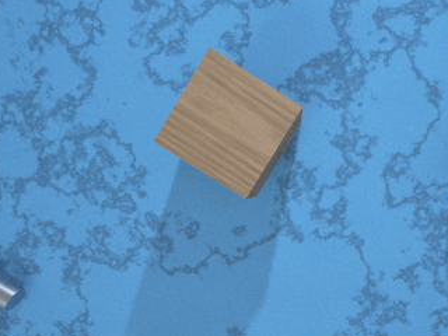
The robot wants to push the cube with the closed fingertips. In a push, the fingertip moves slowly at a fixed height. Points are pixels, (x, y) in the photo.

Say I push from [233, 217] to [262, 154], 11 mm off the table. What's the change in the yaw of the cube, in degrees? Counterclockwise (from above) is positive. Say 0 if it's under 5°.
30

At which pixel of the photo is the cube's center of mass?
[235, 131]

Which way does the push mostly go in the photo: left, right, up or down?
up
